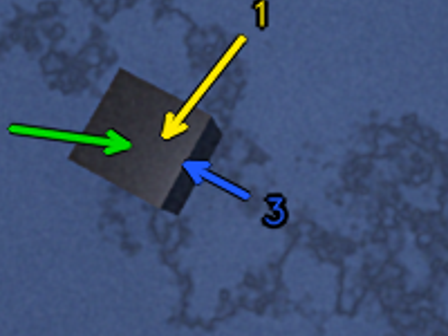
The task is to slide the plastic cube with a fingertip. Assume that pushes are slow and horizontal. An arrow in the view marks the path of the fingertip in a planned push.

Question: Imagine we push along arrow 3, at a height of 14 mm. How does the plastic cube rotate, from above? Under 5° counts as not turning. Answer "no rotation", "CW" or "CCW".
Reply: no rotation
